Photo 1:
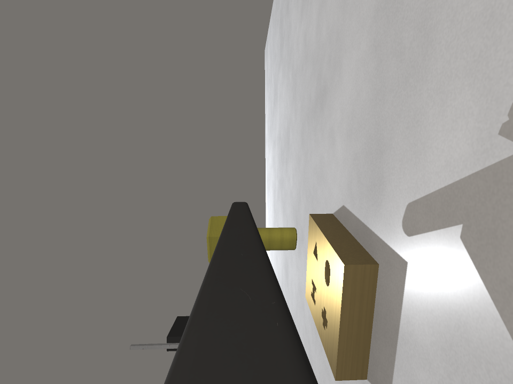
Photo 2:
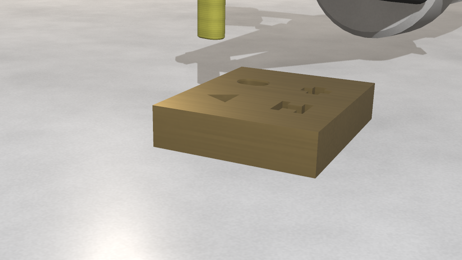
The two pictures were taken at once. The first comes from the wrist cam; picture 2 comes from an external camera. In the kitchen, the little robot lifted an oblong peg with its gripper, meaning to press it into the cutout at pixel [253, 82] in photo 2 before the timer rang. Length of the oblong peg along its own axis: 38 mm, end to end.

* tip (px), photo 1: [295, 238]
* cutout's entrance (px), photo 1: [327, 273]
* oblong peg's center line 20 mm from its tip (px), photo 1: [250, 239]
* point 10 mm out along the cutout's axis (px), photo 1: [305, 273]
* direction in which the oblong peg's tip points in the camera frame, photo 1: [1.00, -0.01, 0.05]
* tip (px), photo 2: [211, 37]
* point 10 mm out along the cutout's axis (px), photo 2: [254, 54]
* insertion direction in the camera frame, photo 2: [-0.02, 0.95, 0.31]
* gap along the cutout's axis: 14.5 mm
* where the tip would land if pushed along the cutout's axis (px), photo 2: [210, 78]
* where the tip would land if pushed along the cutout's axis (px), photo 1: [328, 238]

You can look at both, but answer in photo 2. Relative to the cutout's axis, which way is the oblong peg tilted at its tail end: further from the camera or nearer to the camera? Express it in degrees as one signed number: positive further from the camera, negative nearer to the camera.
0

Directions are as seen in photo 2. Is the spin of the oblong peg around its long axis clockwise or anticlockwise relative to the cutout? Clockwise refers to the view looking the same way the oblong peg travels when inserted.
clockwise

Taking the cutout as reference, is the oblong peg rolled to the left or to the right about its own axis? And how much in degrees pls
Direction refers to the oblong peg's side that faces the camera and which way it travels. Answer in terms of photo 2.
16 degrees left

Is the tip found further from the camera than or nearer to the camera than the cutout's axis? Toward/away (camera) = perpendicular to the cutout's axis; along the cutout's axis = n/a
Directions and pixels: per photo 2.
further

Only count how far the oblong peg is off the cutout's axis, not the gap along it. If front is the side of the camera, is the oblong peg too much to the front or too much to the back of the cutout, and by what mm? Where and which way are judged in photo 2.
Too much to the back, 4.9 mm.
